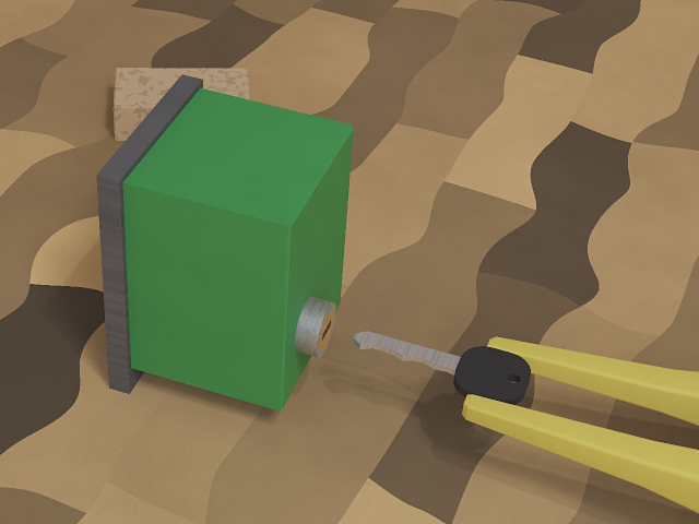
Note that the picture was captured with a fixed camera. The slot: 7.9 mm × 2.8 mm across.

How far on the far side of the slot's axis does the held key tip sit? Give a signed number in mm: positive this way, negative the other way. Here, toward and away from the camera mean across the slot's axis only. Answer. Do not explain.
+0.1
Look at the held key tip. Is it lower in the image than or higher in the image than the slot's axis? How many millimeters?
0.0 mm
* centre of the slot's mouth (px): (326,330)
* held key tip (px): (354,337)
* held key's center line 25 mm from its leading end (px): (430,359)
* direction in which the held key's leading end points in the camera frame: [-0.94, -0.25, 0.22]
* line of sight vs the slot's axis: 77 degrees
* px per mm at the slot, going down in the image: 3.2
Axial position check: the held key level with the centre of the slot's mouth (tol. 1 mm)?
no
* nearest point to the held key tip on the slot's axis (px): (354,337)
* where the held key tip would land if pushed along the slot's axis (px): (326,330)
